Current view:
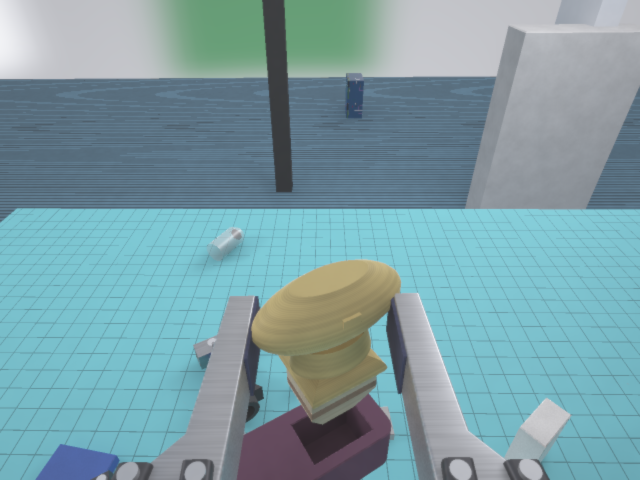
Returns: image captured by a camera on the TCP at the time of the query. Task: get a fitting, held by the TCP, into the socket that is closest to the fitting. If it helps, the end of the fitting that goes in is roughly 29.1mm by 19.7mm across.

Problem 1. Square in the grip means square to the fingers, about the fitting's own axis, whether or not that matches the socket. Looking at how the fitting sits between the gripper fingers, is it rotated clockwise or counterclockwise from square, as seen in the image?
Counterclockwise

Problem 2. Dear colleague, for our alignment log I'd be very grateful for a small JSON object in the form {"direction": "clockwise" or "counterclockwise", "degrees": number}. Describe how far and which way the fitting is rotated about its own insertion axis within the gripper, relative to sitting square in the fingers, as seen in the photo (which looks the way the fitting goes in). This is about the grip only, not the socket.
{"direction": "counterclockwise", "degrees": 30.5}

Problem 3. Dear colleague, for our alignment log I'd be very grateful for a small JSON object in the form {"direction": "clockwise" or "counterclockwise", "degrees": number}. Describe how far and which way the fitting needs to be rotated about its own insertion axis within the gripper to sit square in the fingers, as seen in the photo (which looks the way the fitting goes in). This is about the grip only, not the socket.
{"direction": "clockwise", "degrees": 30.5}
